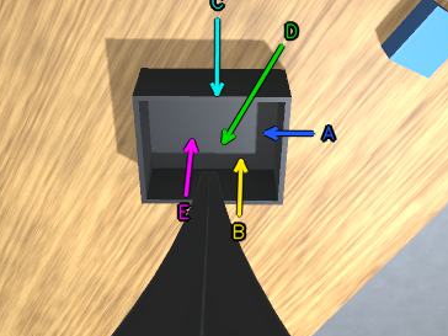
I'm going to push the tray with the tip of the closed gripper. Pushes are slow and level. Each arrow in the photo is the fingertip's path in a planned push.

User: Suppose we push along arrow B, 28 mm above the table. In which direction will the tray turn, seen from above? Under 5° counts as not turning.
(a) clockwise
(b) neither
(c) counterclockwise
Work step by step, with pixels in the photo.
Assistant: The push goes from (239, 214) to (240, 160).
In the photo, it goes mostly up.
The center of mass is at (212, 132). Projected to the push's height, it's at (212, 144).
The push's line passes right of the center of mass.
Pushing up, right of the center of mass, turns it counterclockwise.
Answer: c
